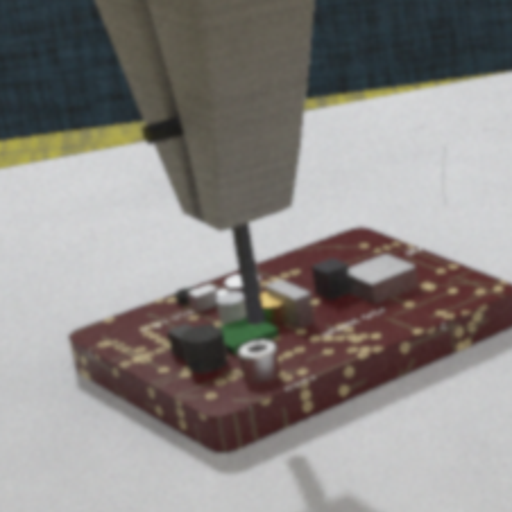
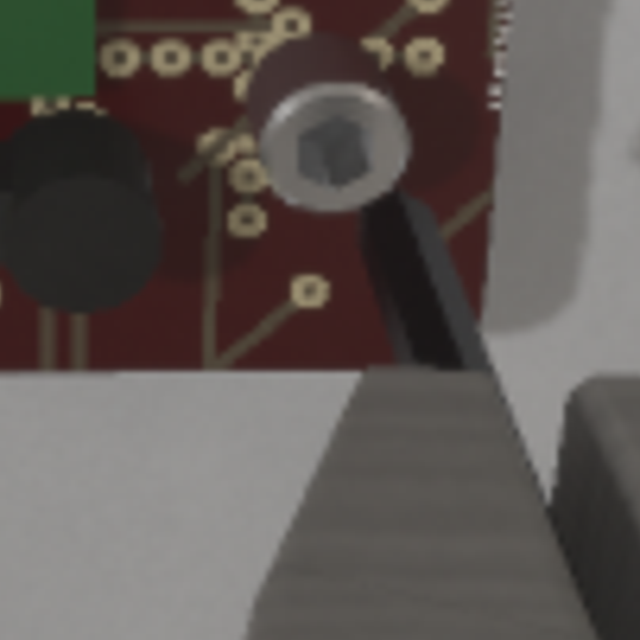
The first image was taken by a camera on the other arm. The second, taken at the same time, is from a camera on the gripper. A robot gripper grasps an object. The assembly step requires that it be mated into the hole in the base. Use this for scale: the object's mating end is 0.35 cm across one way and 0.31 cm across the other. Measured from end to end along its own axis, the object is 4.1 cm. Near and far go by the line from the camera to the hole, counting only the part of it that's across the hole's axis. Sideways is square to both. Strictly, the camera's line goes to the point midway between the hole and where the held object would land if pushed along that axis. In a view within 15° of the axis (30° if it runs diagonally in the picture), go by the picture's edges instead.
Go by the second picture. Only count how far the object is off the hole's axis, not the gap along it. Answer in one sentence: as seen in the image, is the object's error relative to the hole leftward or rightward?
Its error is rightward.
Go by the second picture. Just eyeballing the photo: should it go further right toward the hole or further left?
It should go further left.
